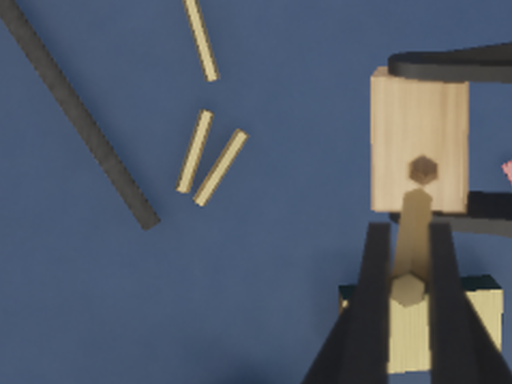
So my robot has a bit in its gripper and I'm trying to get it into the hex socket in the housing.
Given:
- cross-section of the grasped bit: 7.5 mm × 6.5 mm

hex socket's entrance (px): (422, 171)
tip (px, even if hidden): (417, 201)
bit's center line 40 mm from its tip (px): (408, 280)
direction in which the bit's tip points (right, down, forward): [0.02, -0.29, 0.96]
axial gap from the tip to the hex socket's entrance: 15.8 mm
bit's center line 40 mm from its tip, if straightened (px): (397, 274)
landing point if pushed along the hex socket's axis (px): (423, 180)

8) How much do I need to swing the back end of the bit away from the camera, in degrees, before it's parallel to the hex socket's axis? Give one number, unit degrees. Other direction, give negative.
-1

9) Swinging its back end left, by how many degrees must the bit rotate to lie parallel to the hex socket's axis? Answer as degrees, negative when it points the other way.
3

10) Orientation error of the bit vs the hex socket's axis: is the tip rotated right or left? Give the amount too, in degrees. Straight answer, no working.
left, 3°

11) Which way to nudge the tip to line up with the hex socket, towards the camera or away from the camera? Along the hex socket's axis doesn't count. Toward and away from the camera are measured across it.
towards

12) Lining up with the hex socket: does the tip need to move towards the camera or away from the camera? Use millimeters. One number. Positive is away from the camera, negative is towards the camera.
-2.3
